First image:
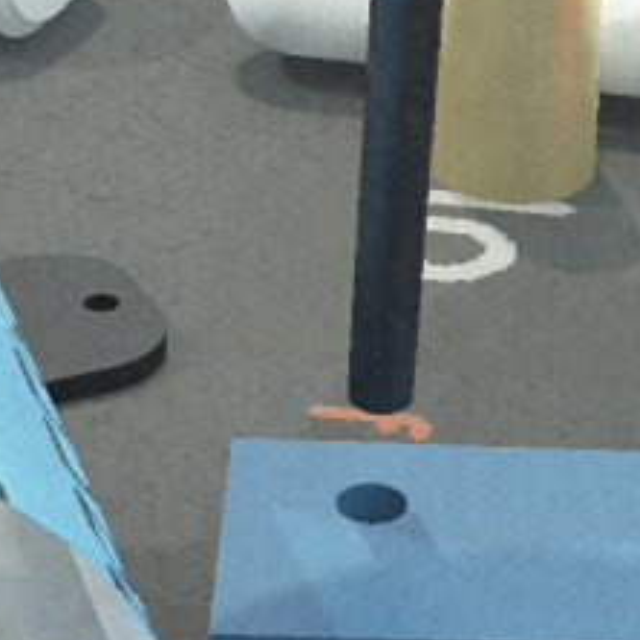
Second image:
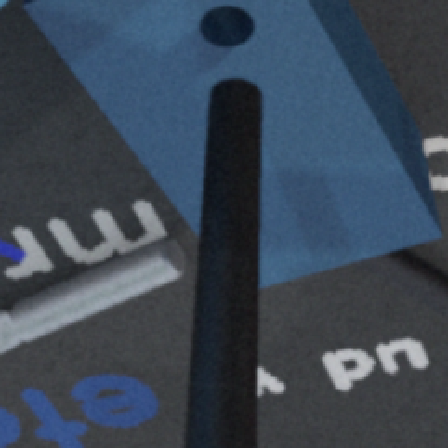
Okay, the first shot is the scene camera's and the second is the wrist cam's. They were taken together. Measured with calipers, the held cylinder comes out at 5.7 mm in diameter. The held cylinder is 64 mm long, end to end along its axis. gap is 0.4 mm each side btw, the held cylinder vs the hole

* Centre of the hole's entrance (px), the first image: (371, 503)
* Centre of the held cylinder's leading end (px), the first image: (380, 398)
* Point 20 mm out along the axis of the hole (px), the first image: (378, 304)
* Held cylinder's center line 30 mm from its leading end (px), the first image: (401, 87)
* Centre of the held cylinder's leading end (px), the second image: (236, 94)
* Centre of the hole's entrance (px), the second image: (227, 26)
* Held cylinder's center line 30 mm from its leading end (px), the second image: (223, 380)
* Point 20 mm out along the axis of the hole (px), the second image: (228, 167)
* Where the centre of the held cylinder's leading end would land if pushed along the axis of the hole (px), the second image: (235, 27)
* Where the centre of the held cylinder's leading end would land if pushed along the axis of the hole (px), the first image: (376, 498)

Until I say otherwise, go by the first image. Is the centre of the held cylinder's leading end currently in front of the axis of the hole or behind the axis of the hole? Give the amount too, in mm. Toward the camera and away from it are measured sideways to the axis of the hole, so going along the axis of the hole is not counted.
Behind, 1 mm

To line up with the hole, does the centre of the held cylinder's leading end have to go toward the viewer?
Yes

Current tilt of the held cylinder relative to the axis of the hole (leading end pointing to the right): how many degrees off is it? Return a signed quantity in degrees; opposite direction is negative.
-2

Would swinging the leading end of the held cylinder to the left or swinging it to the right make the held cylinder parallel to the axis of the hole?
Right

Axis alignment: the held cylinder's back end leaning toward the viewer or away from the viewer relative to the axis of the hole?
Toward
